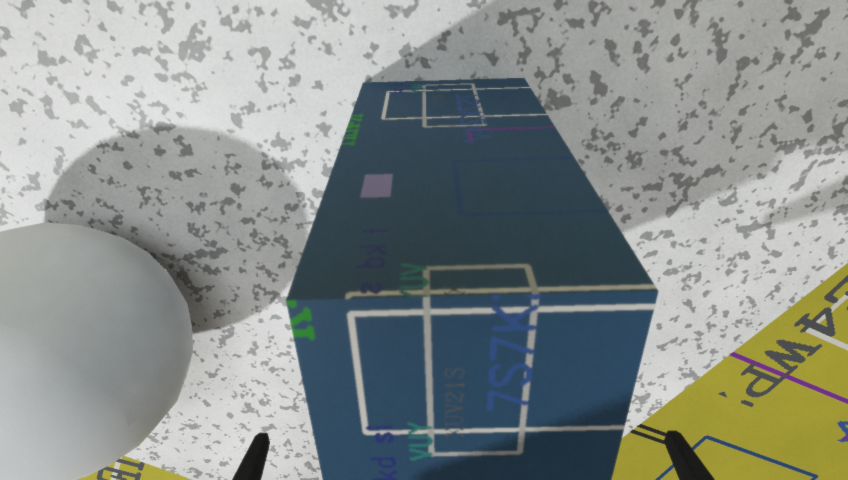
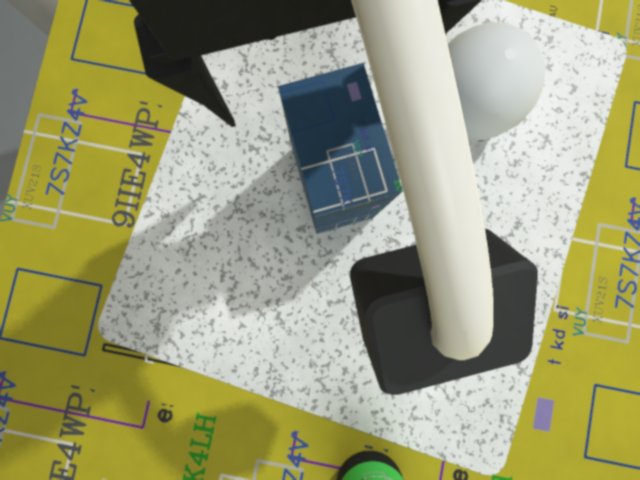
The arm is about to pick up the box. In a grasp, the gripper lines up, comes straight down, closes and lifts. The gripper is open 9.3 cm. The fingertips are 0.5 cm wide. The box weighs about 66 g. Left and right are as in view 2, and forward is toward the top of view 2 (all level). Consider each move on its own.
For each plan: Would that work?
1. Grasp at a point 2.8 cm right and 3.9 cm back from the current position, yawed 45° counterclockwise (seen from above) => No.
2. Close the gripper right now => Yes.
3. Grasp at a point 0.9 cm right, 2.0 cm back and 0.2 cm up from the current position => Yes.
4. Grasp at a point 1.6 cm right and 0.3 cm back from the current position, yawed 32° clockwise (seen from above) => No.
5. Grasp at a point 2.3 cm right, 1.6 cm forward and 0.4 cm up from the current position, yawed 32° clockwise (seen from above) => No.
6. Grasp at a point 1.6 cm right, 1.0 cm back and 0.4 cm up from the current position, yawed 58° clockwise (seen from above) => No.
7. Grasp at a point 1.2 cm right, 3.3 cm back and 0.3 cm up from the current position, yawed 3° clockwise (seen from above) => Yes.
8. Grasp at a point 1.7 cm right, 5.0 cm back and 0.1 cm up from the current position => Yes.
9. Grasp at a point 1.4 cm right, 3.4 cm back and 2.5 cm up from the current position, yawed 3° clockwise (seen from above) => Yes.
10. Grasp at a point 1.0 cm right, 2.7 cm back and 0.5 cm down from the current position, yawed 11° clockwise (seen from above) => Yes.
